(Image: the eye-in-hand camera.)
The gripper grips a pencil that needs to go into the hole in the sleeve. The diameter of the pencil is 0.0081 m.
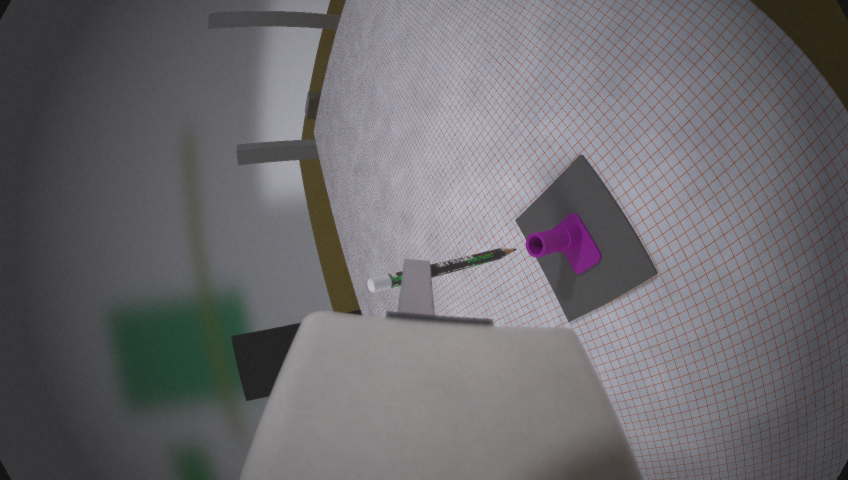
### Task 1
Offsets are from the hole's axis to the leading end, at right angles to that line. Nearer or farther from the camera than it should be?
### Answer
nearer
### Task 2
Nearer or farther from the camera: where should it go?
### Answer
farther
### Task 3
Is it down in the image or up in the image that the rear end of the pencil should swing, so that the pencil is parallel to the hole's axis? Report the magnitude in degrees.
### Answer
up, 1°
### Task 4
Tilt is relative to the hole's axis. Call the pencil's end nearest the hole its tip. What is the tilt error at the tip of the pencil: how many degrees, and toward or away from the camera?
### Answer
2° away from the camera
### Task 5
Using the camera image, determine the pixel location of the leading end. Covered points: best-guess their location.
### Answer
(516, 249)
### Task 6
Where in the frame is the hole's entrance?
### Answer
(535, 245)
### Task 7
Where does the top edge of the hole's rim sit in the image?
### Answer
(532, 236)
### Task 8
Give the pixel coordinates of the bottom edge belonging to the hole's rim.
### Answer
(537, 254)
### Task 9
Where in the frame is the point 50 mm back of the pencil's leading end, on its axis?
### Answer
(470, 261)
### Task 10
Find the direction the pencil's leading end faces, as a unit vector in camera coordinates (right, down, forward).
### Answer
[0.83, -0.14, 0.54]
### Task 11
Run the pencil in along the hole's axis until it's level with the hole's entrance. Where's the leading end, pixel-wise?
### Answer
(536, 244)
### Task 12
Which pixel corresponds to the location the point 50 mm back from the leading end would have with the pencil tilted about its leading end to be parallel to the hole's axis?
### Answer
(468, 260)
